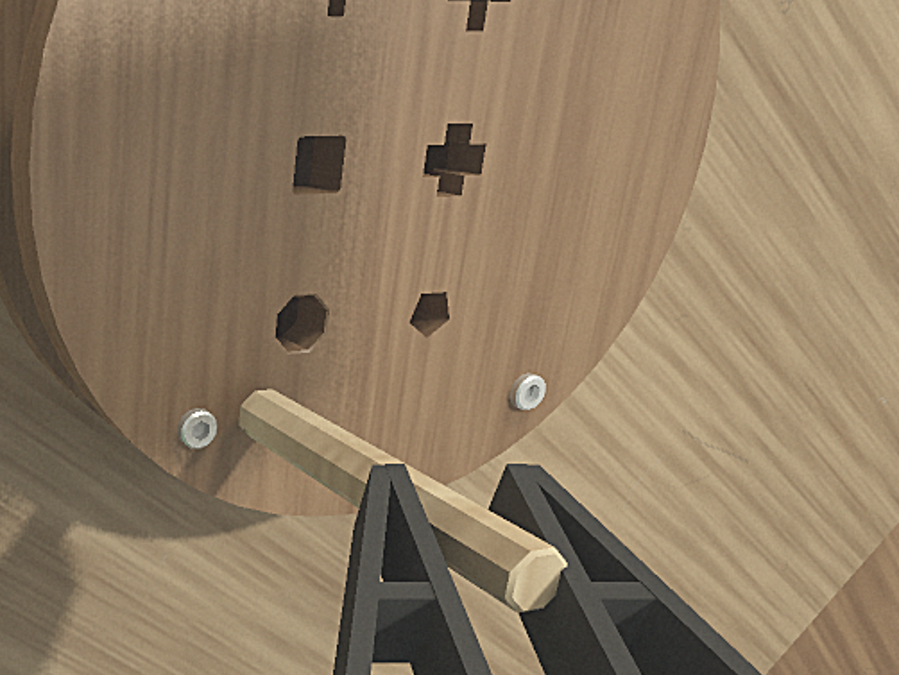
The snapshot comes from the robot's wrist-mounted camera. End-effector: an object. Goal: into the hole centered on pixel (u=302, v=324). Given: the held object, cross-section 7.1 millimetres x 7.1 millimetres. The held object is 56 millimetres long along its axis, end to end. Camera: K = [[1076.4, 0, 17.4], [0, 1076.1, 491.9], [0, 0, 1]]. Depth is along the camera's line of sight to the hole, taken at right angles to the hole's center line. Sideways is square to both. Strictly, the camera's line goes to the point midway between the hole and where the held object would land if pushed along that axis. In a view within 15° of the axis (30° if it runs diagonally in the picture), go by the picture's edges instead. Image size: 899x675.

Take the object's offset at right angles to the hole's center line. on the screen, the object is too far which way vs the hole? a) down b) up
a
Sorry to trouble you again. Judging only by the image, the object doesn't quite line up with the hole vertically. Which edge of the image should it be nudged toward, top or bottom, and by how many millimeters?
Top, 14 mm
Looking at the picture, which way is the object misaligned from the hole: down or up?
Down
